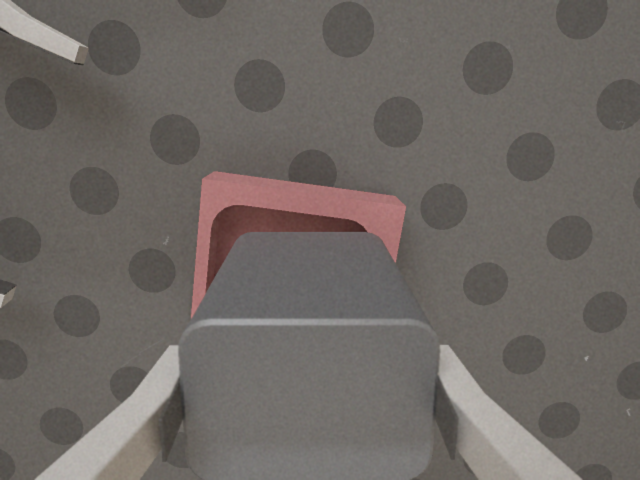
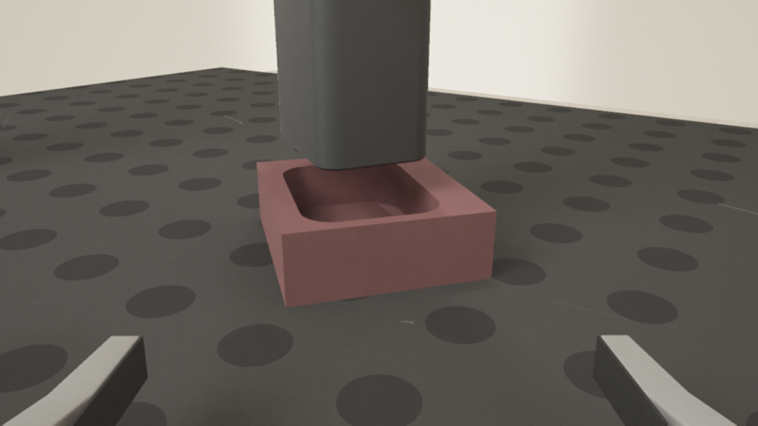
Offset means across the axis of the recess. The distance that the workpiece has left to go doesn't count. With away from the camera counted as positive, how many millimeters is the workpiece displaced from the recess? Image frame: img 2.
8.8 mm
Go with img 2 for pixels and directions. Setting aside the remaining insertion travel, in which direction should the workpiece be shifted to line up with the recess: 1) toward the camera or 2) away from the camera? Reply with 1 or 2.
1
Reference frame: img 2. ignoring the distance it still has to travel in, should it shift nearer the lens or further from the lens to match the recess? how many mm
nearer the lens, 8.8 mm
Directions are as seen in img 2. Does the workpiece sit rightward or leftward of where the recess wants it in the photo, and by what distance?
Leftward, 2.2 mm
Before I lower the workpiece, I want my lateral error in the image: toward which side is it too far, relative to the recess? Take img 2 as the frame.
The left.
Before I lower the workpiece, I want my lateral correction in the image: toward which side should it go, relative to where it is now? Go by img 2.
The right.
